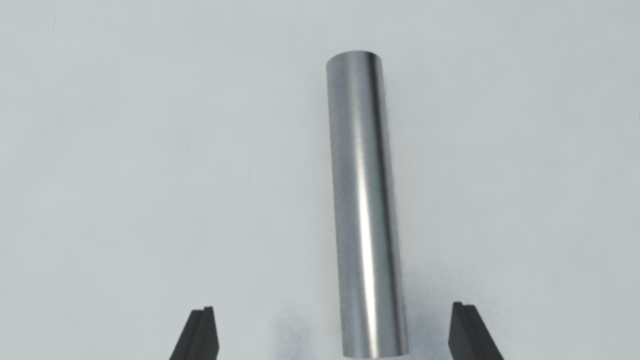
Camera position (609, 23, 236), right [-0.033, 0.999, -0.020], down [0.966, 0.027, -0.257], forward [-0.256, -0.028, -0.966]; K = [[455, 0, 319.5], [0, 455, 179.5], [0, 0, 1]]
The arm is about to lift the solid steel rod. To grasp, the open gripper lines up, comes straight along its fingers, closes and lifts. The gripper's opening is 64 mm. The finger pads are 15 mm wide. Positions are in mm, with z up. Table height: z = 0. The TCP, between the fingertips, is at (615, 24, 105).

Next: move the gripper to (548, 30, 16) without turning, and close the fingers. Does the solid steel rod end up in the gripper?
Yes

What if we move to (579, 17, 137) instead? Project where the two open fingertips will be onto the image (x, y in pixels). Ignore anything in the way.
(168, 168) and (449, 162)

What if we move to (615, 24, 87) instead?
(232, 323) and (437, 320)

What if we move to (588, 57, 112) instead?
(340, 229) and (576, 224)

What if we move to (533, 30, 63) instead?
(275, 111) and (432, 107)

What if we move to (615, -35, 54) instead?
(97, 314) and (262, 311)
